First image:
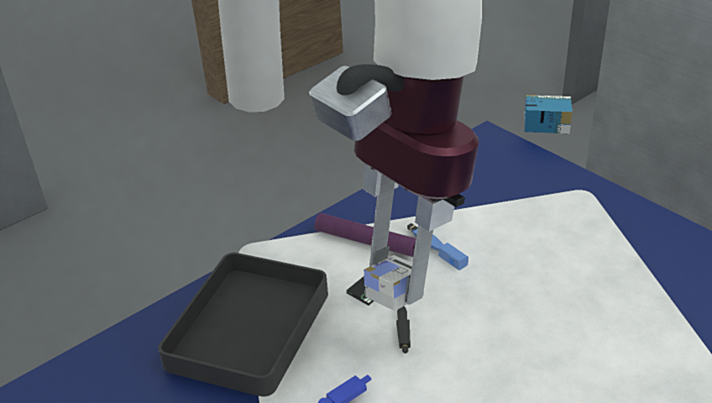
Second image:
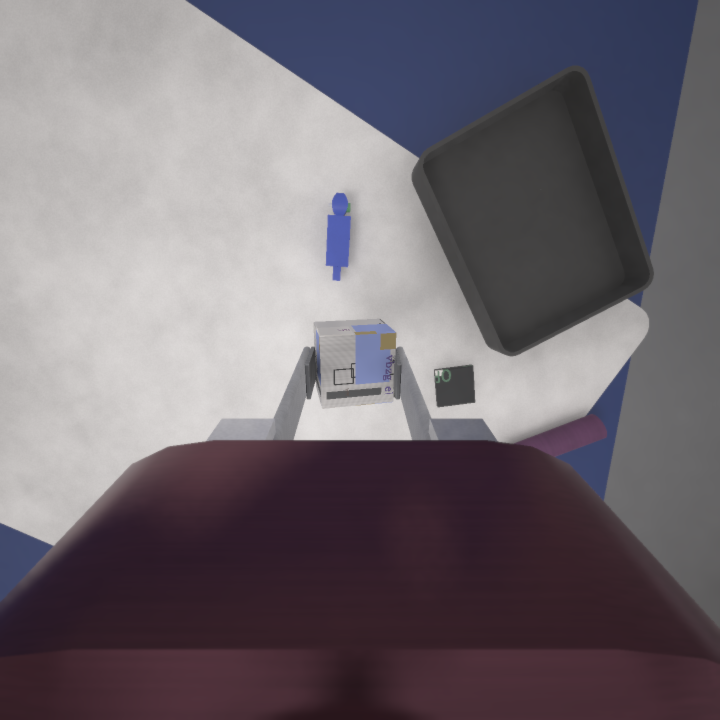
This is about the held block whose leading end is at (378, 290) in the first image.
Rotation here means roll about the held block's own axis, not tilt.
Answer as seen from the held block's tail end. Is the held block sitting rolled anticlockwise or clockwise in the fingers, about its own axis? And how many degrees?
Clockwise, 12°
